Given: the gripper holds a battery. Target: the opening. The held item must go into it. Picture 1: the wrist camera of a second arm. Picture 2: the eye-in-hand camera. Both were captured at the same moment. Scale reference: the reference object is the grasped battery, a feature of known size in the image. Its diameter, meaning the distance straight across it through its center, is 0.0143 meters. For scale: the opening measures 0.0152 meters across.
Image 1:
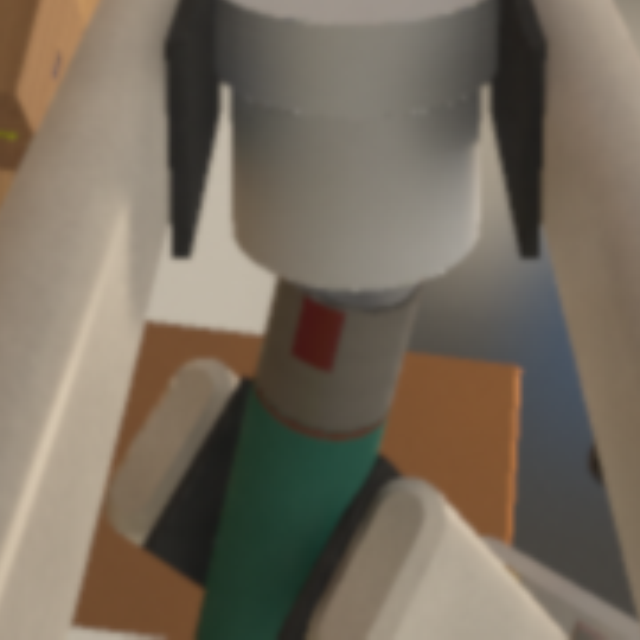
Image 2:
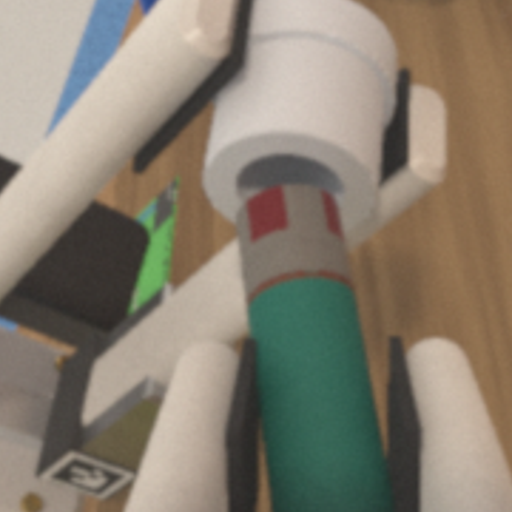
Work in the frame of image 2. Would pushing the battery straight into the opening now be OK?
Not yet. Swing the battery's rear end 13° to the left, pivoting on its leading end. Then push it straight in.
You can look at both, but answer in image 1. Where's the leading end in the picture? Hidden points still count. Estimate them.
x=353, y=264
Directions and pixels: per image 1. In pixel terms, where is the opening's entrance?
x=355, y=226
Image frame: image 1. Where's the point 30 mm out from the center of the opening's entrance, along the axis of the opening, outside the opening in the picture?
x=355, y=494
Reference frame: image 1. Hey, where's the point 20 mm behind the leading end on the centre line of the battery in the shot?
x=312, y=427
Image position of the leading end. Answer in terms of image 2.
x=287, y=214
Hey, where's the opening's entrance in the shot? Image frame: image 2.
x=290, y=190
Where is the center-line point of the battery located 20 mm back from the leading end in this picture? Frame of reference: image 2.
x=307, y=341
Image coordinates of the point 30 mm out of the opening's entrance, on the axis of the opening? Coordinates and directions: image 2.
x=265, y=378
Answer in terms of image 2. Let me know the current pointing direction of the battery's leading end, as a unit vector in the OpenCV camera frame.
[-0.15, -0.81, 0.57]
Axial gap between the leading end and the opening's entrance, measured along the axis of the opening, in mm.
3.9 mm
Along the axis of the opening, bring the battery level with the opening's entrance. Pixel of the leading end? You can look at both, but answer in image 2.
x=290, y=192
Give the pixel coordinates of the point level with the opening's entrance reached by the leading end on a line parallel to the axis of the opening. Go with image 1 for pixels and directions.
x=353, y=228
